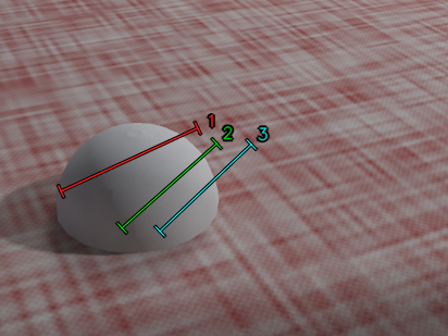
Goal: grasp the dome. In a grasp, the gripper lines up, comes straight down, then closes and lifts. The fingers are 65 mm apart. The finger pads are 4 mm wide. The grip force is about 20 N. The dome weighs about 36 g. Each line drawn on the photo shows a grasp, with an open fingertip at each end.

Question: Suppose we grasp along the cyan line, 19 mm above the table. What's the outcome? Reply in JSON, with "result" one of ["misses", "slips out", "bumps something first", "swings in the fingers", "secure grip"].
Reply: {"result": "misses"}
